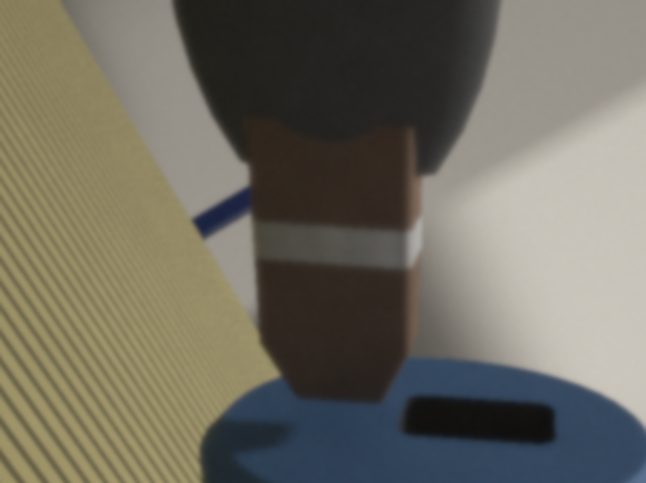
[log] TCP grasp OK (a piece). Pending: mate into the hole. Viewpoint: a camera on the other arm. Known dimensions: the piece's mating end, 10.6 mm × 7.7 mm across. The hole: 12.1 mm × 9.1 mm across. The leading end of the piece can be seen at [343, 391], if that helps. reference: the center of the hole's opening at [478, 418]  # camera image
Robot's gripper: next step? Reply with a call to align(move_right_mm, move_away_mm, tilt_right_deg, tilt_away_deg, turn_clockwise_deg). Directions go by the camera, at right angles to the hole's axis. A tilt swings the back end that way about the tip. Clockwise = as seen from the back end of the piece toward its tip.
align(10.4, 1.7, 0, 0, 0)

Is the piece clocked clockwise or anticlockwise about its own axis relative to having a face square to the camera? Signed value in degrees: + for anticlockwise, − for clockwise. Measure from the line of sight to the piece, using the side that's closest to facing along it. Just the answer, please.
-9
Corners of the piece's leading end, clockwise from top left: [306, 378], [389, 383], [381, 404], [294, 398]
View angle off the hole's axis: 69°
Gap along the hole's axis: 2 mm
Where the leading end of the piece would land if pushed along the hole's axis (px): [343, 421]
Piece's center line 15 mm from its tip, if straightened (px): [338, 173]
